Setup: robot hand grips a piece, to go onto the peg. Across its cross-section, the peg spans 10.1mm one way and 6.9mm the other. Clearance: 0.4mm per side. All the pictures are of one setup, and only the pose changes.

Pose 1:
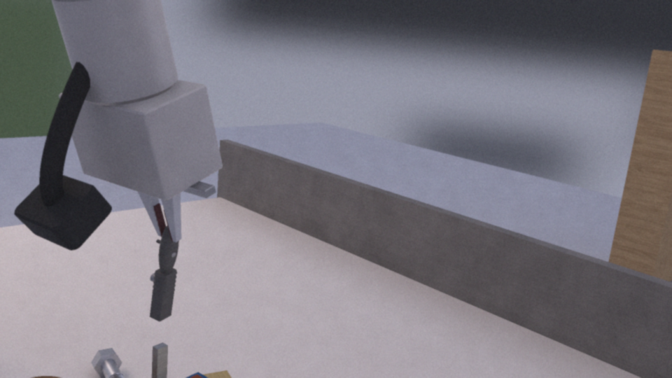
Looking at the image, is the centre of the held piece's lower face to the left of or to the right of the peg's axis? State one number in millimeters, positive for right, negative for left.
-1
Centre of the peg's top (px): [160, 345]

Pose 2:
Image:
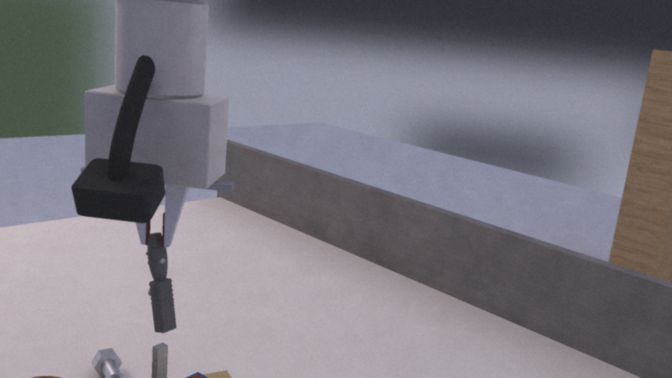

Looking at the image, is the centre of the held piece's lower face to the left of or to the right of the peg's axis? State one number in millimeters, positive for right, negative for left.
+4
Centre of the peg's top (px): [160, 345]

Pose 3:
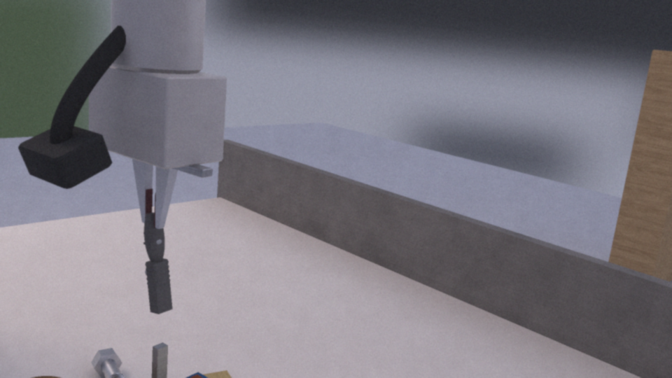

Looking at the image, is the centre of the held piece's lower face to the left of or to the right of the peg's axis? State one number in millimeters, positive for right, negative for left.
0
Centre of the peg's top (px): [160, 345]

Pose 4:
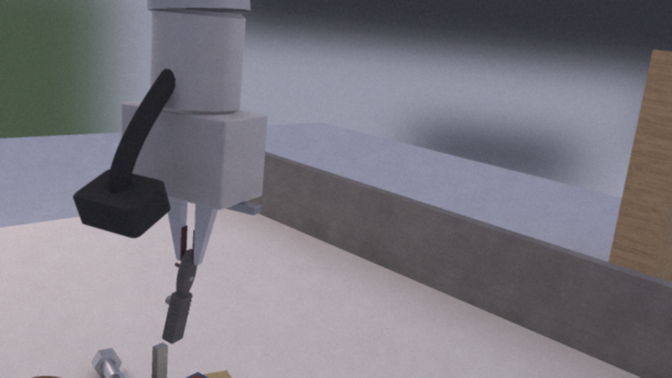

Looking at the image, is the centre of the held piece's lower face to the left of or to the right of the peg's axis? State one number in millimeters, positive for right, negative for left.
+9
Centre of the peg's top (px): [160, 345]

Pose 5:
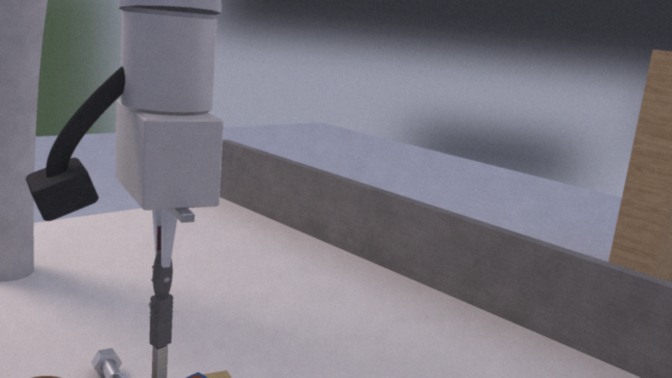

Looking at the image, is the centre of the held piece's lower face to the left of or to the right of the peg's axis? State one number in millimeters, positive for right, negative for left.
0
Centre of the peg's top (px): [160, 345]
